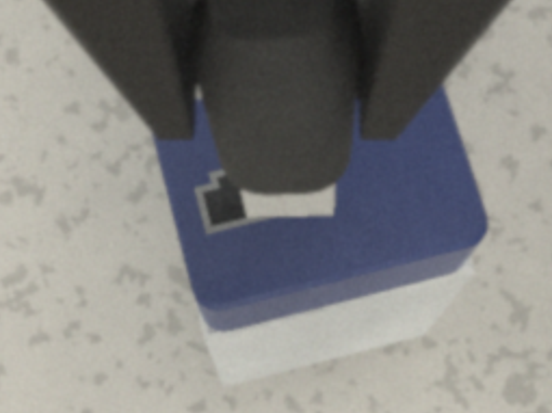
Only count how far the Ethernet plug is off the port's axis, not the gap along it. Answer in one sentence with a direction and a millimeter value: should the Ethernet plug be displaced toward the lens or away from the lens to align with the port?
It should be displaced 14.2 mm away from the lens.
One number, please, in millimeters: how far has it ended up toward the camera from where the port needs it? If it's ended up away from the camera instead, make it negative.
+14.2 mm
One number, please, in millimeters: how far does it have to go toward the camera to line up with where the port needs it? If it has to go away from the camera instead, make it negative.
-14.2 mm
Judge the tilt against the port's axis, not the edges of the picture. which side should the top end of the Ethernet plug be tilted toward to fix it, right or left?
right
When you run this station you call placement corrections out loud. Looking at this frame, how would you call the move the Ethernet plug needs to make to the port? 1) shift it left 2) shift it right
1
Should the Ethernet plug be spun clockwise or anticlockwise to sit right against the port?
anticlockwise
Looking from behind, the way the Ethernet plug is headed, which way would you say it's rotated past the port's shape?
Clockwise.
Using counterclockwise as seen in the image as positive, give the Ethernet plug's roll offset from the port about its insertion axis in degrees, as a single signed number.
-15
